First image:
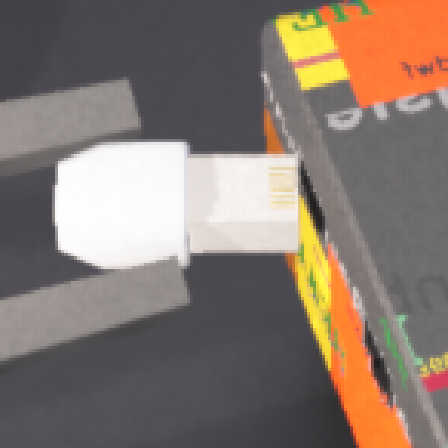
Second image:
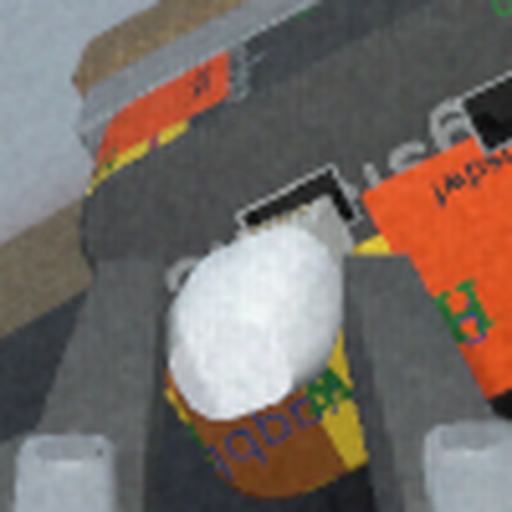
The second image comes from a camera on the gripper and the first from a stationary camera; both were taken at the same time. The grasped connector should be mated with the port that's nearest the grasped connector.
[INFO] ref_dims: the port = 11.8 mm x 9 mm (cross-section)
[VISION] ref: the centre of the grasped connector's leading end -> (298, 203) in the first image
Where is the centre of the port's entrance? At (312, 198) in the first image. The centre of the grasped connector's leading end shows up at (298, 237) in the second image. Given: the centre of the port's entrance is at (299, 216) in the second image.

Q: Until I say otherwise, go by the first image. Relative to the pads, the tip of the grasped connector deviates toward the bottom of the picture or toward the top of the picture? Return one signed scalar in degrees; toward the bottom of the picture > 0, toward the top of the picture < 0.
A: 15

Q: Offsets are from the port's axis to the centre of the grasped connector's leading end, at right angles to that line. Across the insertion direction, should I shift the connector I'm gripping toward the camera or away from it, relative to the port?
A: I should shift it toward the camera.

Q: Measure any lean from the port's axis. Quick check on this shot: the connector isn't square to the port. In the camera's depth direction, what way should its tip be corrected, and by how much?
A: Away from the camera, 9°

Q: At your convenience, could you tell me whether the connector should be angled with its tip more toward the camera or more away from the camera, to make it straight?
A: Away
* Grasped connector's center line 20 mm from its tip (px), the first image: (153, 204)
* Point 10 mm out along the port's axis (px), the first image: (242, 215)
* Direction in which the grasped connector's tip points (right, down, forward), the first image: [1.00, -0.02, 0.09]
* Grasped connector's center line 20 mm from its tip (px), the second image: (259, 313)
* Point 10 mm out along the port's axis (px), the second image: (304, 243)
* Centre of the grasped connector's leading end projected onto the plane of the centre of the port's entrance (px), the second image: (297, 232)
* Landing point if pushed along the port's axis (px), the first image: (310, 200)

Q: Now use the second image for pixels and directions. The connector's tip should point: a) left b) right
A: a

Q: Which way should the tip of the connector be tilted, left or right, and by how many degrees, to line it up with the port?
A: Left, 15 degrees
